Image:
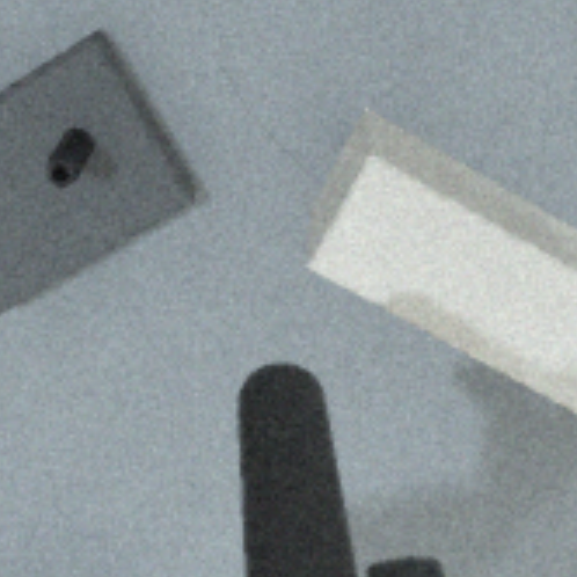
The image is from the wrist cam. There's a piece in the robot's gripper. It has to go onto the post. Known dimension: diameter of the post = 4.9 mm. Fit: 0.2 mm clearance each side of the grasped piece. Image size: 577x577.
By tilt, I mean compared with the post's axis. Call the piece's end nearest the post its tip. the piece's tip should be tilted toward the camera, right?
yes

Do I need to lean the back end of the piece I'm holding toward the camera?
No.

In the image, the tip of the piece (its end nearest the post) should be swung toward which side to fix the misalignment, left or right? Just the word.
right

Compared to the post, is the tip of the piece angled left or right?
Left.
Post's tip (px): [60, 173]
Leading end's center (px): [281, 403]
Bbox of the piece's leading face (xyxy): [237, 361, 324, 444]
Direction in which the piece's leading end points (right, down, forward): [-0.06, -0.50, 0.86]
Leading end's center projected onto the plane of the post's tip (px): [293, 223]
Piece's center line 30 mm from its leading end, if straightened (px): [272, 536]
